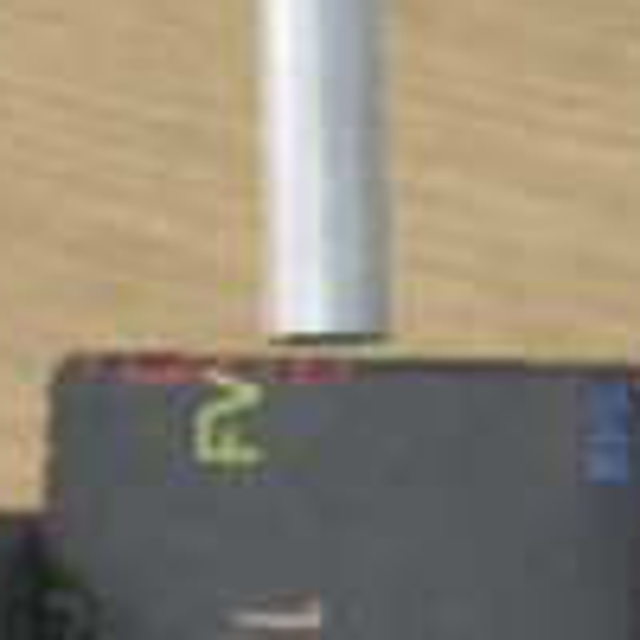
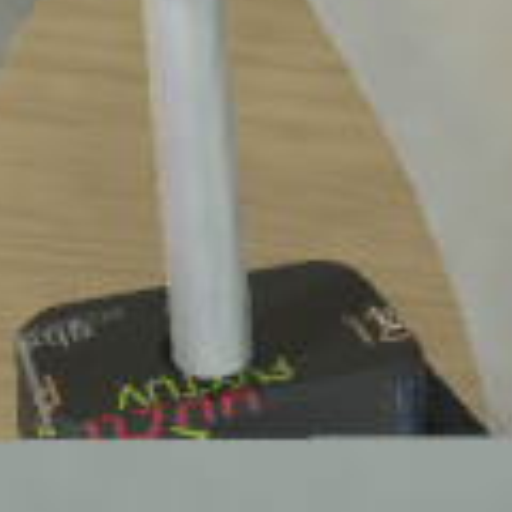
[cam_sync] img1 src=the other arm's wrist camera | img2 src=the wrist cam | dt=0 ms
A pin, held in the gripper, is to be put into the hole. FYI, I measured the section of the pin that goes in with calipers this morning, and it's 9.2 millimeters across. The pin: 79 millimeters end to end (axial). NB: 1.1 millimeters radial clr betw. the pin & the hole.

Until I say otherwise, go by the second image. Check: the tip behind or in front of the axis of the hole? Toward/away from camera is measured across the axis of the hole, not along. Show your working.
The second image: tip at (213, 353), hole at (209, 348)
The first image: tip at (328, 339), hole at (346, 366)
Let g be the gap along the axis, d the offset away from the second image's camera, and s the offset to the right in the second image
s ≈ 0.4 mm
In the second image it looks -0.5 mm out along the axis: 0.85 g + 0.52 d = -0.5
In the first image it looks 1.9 mm out along the axis: 1.0 g - 0.06 d + 0.03 s = 1.9
Solving: g = 1.7 mm, d = -3.7 mm
Answer: in front
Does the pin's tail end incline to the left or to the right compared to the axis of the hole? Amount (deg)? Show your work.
Tip at (213, 353)
30 mm back along its center line: (192, 100)
If it were straight, that would be at (208, 99)
The difference has a component of 16.4 px to the left
At about 8.97 px/mm, that's 16.4 / 8.97 = 1.8 mm
Its tail end leans asin(1.8 / 30) = 3° that way, so its tip points to the right
Answer: left, 3°
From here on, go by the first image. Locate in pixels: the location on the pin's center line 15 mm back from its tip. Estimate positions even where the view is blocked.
(323, 133)
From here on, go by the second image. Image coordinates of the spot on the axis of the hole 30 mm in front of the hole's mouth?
(204, 100)
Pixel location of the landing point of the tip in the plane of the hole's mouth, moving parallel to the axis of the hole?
(213, 367)
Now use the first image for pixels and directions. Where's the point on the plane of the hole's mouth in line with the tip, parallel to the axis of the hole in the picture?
(327, 362)
